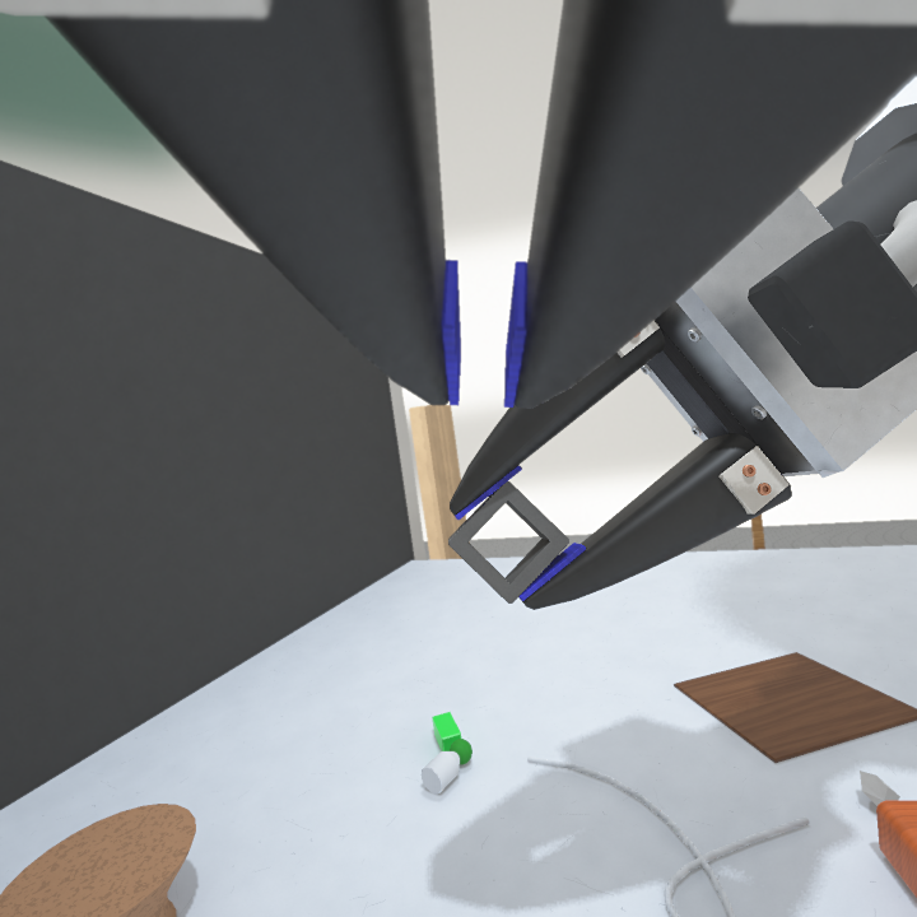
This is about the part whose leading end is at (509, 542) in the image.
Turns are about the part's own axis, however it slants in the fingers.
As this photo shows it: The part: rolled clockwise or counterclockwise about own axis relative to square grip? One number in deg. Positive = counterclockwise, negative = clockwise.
7
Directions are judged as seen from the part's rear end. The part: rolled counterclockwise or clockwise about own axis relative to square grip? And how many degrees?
7° clockwise
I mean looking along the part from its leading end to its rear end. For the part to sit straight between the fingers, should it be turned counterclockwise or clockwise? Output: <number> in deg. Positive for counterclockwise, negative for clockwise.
-7
